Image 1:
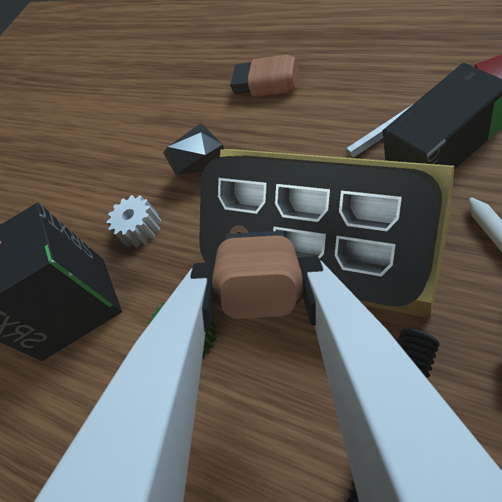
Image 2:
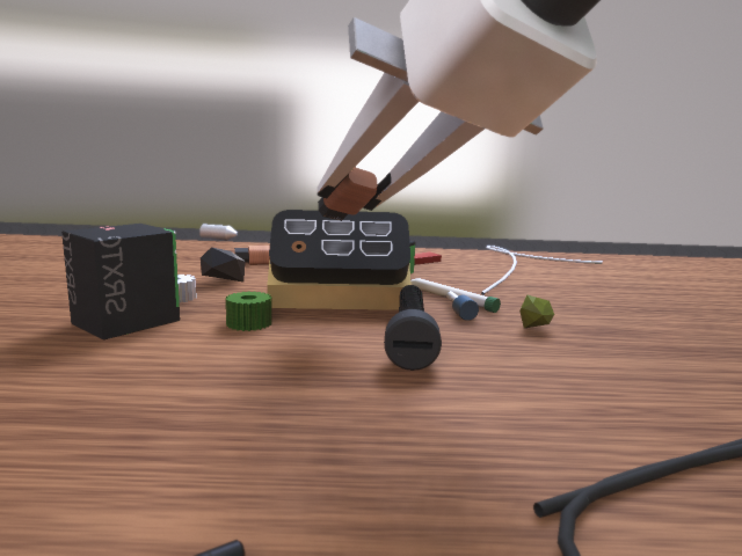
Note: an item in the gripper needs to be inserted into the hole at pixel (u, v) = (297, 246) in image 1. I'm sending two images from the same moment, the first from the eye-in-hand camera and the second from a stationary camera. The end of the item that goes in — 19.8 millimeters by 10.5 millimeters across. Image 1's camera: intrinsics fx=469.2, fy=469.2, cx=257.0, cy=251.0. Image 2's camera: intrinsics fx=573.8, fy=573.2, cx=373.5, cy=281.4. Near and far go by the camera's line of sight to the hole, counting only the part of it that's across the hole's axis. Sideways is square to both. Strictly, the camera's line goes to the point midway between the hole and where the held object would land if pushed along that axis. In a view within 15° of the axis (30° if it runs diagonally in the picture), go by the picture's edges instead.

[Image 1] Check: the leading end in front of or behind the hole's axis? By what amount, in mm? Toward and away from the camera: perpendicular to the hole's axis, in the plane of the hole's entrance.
behind, 1.0 mm
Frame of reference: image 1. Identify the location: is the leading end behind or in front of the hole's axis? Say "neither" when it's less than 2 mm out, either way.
neither
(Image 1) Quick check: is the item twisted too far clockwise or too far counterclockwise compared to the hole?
counterclockwise
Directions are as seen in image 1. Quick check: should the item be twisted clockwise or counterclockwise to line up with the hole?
clockwise
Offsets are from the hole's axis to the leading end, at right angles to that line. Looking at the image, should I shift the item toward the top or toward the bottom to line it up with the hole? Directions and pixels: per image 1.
Shift it toward the bottom of the image.
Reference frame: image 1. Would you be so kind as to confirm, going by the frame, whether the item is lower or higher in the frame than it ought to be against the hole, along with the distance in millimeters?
Higher, 6.8 mm
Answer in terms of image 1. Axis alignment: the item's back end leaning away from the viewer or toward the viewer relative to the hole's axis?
toward
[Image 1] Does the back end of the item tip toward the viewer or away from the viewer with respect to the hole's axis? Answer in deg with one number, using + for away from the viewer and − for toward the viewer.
-21
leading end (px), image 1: x=255, y=246
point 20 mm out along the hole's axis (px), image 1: x=278, y=256
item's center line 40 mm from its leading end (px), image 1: x=258, y=294
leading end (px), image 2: x=331, y=212
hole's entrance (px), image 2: x=337, y=247
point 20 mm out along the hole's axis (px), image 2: x=338, y=229
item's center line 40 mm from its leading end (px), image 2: x=361, y=179
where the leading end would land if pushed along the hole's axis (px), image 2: x=331, y=241
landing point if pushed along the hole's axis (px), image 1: x=288, y=232
